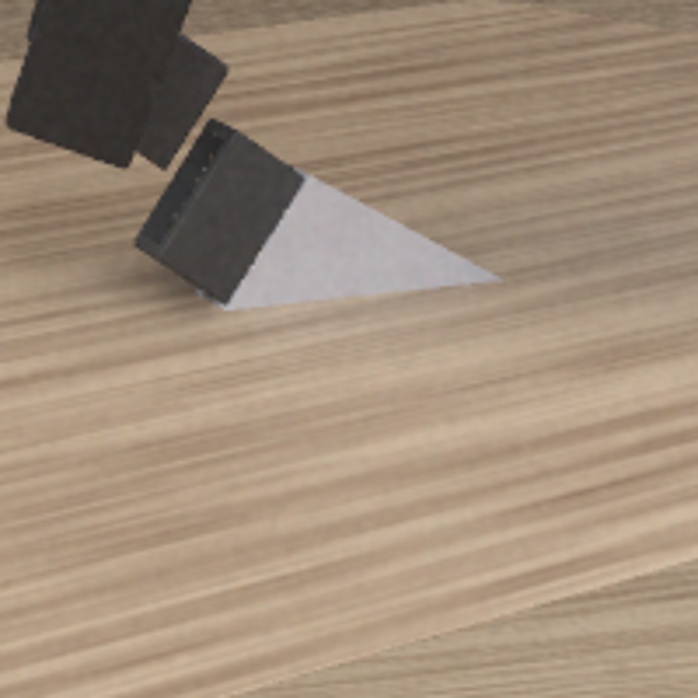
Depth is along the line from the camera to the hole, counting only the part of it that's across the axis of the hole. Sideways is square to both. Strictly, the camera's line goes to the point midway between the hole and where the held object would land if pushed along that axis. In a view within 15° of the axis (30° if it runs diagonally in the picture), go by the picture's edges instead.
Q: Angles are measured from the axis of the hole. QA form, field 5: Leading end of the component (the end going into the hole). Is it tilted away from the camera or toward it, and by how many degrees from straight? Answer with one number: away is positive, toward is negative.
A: -19.3°
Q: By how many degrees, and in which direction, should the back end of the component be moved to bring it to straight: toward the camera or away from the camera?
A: 19.3°, toward the camera
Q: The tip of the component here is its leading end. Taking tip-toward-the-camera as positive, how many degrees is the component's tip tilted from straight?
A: 19.3 degrees
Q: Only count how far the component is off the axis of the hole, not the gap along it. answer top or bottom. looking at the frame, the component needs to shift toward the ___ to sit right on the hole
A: bottom
